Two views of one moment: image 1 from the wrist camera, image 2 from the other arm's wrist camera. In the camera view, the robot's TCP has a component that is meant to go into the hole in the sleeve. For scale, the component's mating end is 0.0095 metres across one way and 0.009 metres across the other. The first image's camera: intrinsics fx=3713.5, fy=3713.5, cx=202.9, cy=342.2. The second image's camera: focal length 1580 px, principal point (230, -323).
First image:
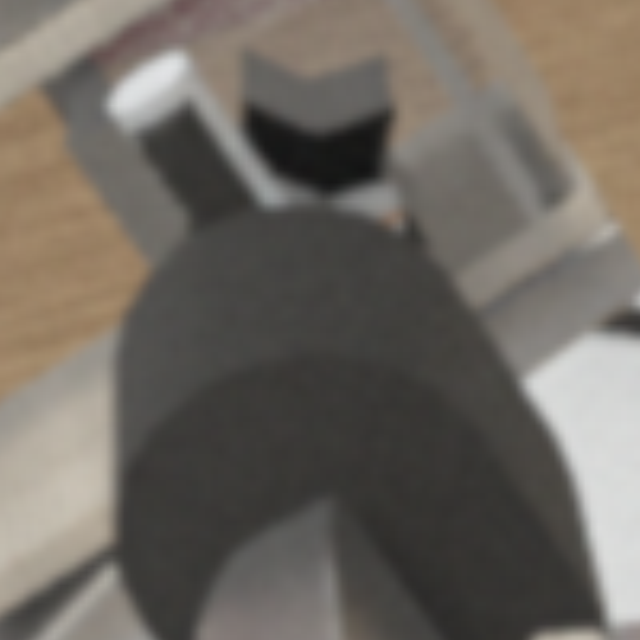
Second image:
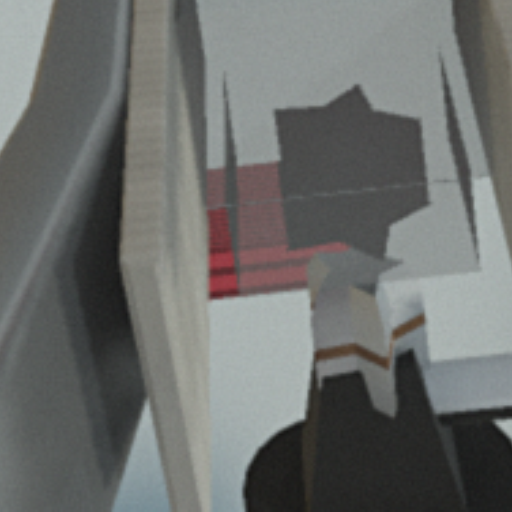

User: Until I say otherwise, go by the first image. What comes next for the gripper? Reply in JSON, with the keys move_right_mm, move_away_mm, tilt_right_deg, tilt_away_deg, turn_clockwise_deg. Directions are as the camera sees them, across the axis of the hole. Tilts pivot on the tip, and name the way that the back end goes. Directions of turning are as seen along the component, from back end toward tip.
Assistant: {"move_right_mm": -0.4, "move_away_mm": 0.1, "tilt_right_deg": 0, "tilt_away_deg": 0, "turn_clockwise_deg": 0}
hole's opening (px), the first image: (310, 201)
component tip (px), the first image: (323, 243)
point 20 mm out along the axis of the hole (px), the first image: (330, 382)
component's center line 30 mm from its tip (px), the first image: (360, 547)
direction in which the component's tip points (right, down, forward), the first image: [-0.02, -0.43, 0.90]
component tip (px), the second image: (355, 266)
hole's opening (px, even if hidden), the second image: (350, 212)
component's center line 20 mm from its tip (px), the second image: (380, 468)
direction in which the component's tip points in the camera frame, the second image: [-0.13, -0.94, -0.30]
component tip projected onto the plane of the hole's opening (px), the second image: (348, 209)
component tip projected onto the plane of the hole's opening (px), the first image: (318, 199)
